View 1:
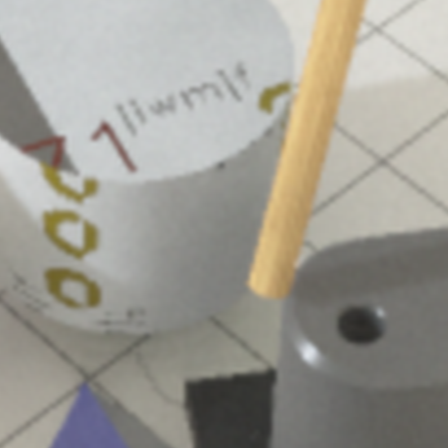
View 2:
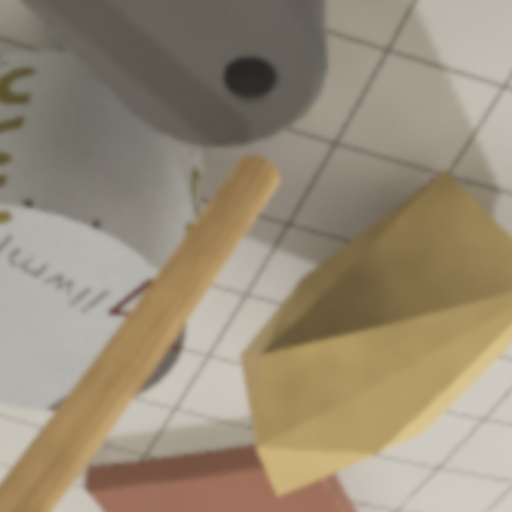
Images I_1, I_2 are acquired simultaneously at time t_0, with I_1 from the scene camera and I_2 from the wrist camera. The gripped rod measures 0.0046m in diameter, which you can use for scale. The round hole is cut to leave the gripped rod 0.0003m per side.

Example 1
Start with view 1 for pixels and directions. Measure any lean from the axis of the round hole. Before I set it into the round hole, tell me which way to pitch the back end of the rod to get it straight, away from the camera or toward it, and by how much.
Toward the camera by 21°
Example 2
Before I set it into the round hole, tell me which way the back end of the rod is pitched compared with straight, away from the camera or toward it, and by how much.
Away from the camera by 21°
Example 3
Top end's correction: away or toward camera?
toward
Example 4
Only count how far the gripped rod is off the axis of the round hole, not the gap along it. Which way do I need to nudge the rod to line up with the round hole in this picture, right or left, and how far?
Right, 10.5 mm
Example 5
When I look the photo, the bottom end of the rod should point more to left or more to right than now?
right
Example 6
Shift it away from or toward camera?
Toward
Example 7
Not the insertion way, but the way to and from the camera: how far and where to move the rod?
2.6 mm closer to the camera
